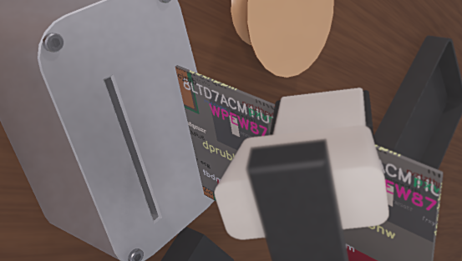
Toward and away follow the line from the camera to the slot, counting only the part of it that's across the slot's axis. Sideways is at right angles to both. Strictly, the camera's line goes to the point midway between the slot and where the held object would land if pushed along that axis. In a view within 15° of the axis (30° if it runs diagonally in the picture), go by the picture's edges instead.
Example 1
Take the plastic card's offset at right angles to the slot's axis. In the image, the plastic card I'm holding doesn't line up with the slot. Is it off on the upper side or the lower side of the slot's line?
upper

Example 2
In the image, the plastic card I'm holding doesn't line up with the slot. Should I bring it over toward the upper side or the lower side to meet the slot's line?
lower

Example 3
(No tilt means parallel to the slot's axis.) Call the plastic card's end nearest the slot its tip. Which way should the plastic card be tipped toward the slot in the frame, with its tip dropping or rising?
dropping

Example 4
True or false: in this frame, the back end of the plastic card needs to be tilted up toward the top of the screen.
True

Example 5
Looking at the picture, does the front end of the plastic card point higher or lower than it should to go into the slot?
higher

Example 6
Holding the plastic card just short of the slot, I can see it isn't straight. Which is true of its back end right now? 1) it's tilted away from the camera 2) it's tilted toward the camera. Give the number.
1

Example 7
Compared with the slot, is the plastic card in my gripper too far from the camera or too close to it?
It's too far from the camera.

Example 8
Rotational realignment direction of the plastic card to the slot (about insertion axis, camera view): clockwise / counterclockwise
clockwise

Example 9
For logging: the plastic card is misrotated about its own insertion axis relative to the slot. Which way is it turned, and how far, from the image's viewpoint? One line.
counterclockwise 3 degrees

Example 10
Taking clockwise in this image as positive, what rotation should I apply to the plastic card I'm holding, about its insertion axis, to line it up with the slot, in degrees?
+3°
